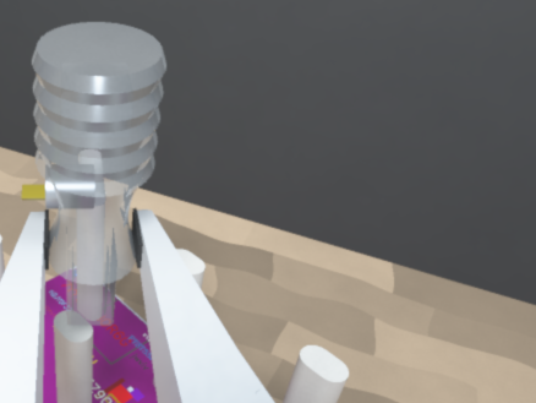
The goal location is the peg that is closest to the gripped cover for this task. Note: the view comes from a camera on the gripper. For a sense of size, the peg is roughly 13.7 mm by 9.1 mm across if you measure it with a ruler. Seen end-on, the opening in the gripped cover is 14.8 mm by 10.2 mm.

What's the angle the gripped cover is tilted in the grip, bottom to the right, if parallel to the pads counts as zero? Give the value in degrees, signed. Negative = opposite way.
-1
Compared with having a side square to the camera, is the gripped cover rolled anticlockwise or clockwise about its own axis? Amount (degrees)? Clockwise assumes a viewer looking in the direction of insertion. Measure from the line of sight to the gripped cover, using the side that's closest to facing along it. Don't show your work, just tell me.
anticlockwise, 4 degrees
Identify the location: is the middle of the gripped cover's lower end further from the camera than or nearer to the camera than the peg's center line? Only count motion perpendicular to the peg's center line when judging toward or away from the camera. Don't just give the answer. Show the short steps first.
Bottom at (88, 302), peg at (73, 325)
Gap along the axis ≈ 5.5 mm
Pushed straight on, it lands at (88, 315)
Its miss has a component of 10.5 px further from the camera
Scale that way ≈ 2.48 px/mm
Offset = 10.5 / 2.48 = 4.2 mm
So: further
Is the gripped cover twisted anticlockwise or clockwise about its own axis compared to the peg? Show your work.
Across its bottom, its midline runs from (66, 302) to (111, 302)
Matched to the peg, that would run from (71, 312) to (106, 293)
So it's rolled about 35° clockwise
So: clockwise
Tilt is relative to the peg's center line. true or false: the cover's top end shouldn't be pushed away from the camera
false
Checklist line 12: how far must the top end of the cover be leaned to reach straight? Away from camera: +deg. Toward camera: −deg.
2°
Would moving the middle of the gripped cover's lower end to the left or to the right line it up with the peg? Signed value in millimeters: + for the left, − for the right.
4.8
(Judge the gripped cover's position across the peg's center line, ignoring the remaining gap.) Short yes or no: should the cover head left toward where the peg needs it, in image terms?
Yes
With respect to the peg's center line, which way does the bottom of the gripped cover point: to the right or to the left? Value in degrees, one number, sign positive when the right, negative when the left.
-1
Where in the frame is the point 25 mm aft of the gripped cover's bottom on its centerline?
(91, 240)
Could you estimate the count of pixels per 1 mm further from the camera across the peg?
2.5
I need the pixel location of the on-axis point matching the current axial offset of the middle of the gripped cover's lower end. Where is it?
(72, 313)
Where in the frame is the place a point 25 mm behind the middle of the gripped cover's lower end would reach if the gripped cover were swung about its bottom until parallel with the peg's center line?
(89, 238)
